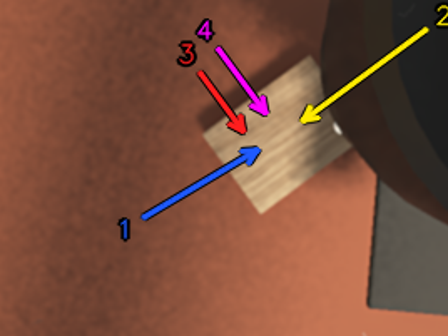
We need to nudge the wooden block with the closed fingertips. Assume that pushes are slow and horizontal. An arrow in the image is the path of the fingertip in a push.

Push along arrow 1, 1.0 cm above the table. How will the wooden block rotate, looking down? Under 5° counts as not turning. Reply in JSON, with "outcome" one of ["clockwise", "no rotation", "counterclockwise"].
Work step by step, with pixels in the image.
The push goes from (144, 217) to (256, 150).
In the image, it goes mostly right.
The center of mass is at (283, 133).
The push's line passes through the center of mass.
Pushing right, through the center of mass, slides it with almost no turn.
Answer: {"outcome": "no rotation"}
